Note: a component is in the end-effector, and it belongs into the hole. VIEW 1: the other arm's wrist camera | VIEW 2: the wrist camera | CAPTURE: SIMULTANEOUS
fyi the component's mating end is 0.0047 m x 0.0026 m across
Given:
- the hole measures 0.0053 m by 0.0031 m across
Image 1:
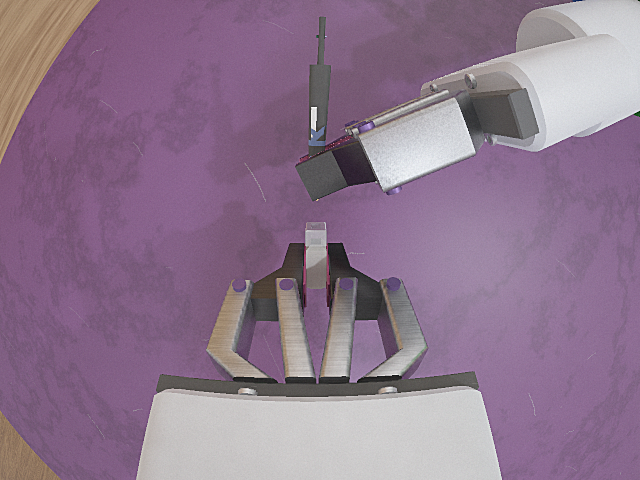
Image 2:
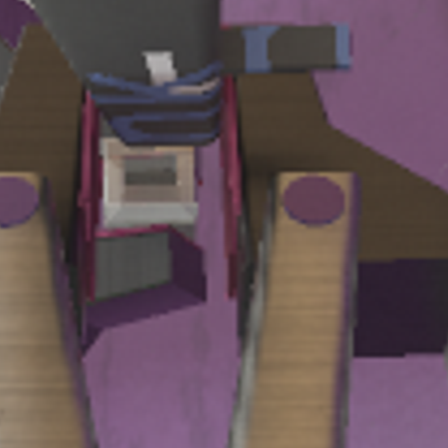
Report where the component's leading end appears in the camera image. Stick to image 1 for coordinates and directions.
(315, 198)
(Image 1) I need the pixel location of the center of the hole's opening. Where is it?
(315, 225)
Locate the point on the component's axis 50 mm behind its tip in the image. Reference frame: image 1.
(321, 52)
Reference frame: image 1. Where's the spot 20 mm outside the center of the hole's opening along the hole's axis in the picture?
(315, 169)
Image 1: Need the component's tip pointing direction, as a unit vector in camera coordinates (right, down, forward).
[-0.04, 0.89, 0.44]
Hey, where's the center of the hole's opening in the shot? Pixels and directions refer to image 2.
(149, 169)
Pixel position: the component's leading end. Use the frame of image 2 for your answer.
(173, 136)
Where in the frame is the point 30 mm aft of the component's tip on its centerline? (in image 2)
(140, 23)
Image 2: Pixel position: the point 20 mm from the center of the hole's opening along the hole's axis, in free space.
(147, 100)
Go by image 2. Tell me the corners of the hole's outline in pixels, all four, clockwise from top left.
(122, 155), (175, 153), (176, 183), (123, 185)
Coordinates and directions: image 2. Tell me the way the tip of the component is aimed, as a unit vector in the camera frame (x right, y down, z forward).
[0.04, 0.37, 0.93]
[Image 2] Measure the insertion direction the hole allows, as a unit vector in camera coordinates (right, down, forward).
[-0.04, 0.41, 0.91]
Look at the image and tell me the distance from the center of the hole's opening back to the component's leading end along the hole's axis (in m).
0.0095 m
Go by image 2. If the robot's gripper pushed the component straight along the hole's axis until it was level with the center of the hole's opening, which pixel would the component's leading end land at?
(172, 166)
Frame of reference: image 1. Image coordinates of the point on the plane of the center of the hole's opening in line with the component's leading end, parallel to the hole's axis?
(315, 223)
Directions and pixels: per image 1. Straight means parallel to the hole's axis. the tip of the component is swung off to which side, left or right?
left
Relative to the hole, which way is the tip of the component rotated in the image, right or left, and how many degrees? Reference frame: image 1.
Left, 2 degrees
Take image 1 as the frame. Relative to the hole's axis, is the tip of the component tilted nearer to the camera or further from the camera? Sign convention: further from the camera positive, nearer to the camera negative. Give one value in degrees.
5
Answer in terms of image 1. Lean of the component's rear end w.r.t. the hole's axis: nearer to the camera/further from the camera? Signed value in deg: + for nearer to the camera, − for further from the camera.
5
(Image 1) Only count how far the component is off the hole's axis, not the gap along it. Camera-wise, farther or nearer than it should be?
Farther
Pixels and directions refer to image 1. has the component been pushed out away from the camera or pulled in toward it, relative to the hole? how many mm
pushed out away from the camera, 2.3 mm
